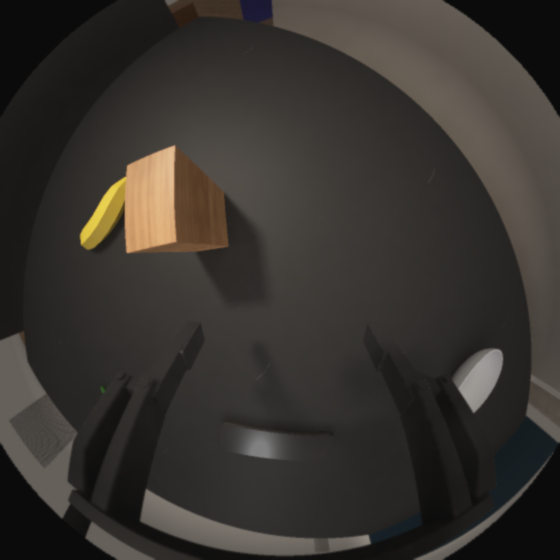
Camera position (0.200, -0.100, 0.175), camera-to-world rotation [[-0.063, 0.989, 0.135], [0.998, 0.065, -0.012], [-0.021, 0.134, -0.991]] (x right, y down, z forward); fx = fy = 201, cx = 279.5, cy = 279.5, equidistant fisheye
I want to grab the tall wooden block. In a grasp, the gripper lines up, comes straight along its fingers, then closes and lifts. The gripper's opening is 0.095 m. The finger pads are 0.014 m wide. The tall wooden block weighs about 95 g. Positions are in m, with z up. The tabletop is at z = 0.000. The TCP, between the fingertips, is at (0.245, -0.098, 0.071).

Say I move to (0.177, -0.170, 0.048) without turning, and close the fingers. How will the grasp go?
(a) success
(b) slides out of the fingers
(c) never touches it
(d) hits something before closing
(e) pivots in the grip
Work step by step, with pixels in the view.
Open fingertips: (135, 223) and (251, 211)
Their height above the table: 0.048 m
Way in: clear.
The fingers overlap it by 0.047 m from their tips.
Width at the pads: 0.035 m
Once gripped, the pads press on it about 5° from head-on.
Weight: about 95 g
Center of mass: (185, 212)
The pads can hold that.
Answer: a

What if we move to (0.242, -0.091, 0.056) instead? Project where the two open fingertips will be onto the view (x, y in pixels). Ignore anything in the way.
(221, 319) and (366, 319)

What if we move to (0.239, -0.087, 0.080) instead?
(215, 330) and (389, 328)

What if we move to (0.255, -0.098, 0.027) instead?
(224, 322) and (342, 323)

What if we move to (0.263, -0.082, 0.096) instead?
(217, 385) and (398, 378)

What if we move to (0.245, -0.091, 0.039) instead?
(228, 316) and (357, 316)

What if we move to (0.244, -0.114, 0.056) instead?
(188, 318) and (332, 321)

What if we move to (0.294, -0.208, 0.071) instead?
(101, 361) and (188, 385)
